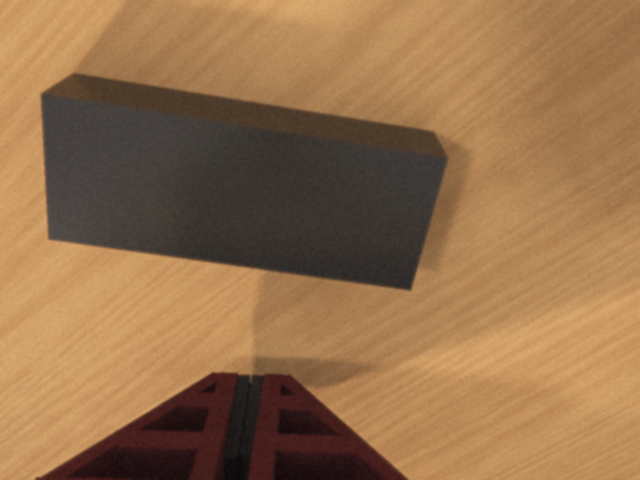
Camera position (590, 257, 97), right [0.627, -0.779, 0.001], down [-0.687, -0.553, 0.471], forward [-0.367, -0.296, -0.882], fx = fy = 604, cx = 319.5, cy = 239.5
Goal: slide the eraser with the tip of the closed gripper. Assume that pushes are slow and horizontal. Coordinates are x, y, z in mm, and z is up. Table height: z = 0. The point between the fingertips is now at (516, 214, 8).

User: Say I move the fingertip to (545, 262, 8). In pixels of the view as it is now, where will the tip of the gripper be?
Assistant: (114, 153)

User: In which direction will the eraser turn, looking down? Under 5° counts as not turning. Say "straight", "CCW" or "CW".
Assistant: CW
